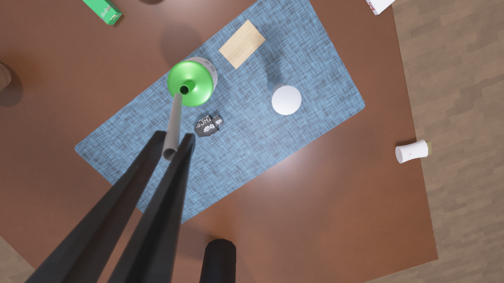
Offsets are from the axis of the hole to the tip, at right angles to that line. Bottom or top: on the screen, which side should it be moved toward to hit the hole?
top
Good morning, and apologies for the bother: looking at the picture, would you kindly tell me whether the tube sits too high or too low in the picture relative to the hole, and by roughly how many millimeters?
Too low, by 2.2 mm
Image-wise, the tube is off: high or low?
Low
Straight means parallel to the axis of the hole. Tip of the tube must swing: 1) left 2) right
2
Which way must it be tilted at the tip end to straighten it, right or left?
right
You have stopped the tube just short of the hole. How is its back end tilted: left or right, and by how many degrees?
Right, 11°
